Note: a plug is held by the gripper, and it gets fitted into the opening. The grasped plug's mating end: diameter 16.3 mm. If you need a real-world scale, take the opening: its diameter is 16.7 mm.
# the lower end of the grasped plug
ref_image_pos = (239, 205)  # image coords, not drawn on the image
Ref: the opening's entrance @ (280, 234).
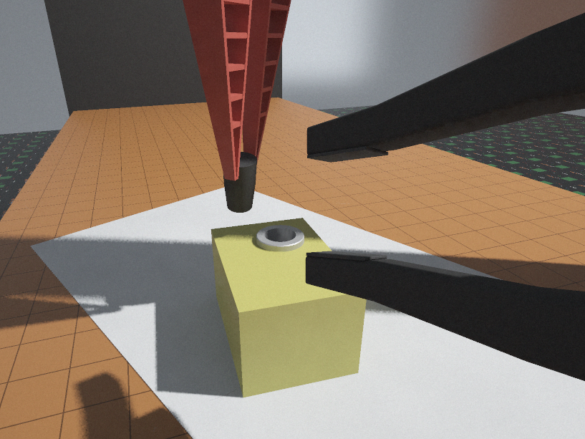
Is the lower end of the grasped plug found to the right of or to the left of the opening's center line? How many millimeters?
21 mm left

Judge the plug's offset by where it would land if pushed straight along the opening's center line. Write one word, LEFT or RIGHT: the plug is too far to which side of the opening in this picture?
LEFT

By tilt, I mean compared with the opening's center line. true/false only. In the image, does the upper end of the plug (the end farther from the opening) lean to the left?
false

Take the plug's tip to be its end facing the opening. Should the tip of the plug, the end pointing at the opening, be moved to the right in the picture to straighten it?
Yes

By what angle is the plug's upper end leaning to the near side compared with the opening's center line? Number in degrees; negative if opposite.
11

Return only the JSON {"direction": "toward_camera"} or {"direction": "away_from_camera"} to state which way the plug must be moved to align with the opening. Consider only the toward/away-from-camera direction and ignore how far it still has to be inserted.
{"direction": "toward_camera"}

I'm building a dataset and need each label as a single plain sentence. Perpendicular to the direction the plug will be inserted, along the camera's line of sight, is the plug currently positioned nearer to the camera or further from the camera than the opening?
It is positioned further from the camera.
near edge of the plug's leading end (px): (239, 212)
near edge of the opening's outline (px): (281, 241)
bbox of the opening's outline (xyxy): [264, 228, 295, 241]
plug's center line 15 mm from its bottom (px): (239, 181)
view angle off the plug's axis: 57 deg
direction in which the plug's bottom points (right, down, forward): [-0.03, 0.81, 0.58]

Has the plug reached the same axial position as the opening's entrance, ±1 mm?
no
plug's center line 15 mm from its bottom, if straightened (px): (238, 179)
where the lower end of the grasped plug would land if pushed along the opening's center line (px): (240, 228)
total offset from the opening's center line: 23 mm
